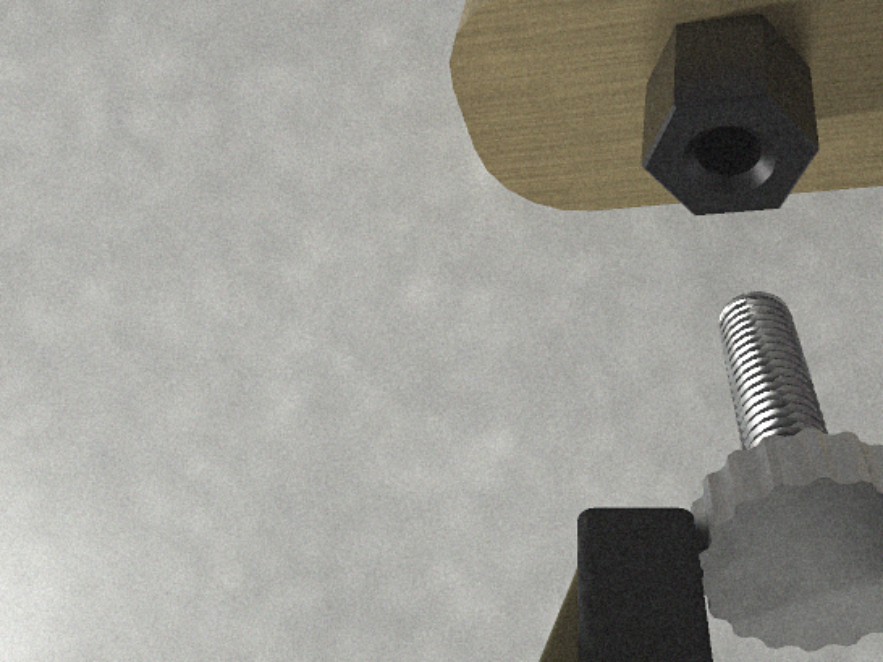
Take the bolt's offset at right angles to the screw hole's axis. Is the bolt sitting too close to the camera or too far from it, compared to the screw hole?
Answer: Too close

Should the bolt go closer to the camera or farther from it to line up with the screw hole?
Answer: Farther

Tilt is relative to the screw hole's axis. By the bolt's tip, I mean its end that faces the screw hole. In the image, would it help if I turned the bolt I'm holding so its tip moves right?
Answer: Yes

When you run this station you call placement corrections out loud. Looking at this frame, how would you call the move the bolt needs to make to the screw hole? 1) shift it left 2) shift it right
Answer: 1

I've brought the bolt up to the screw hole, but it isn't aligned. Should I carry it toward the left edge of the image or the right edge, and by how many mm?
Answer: The left edge, 1.9 mm

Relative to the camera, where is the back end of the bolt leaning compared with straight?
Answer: Toward the camera

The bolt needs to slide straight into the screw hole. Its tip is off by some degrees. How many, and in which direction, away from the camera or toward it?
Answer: 15 degrees, away from the camera.
